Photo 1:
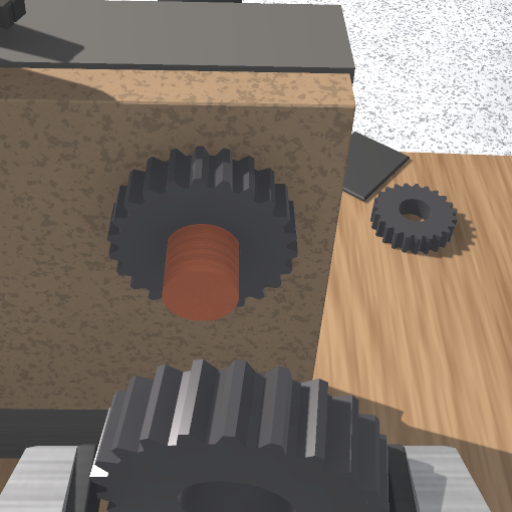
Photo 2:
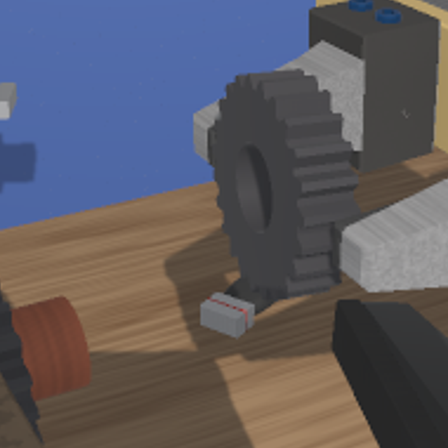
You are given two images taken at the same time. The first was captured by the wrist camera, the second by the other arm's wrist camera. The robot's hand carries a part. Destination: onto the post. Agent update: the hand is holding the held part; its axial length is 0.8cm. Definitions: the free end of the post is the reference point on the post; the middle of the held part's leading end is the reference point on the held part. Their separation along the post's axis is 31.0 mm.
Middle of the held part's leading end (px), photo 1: (245, 437)
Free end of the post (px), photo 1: (200, 296)
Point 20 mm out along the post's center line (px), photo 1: (194, 407)
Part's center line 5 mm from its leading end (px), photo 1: (240, 479)
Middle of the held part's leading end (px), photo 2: (253, 188)
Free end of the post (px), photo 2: (73, 341)
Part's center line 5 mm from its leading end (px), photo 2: (285, 183)
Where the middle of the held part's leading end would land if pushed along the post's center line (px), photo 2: (47, 240)
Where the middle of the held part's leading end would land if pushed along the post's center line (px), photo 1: (244, 246)
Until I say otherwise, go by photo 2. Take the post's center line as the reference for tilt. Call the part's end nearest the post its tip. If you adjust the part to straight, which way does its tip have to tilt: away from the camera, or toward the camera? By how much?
Toward the camera, 5 degrees
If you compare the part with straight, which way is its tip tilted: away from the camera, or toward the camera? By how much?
Away from the camera, 5 degrees
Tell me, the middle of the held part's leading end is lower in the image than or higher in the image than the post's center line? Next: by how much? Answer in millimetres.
13.5 mm higher
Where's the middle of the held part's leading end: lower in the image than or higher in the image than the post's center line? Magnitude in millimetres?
13.5 mm higher
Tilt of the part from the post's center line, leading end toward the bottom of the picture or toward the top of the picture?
Up
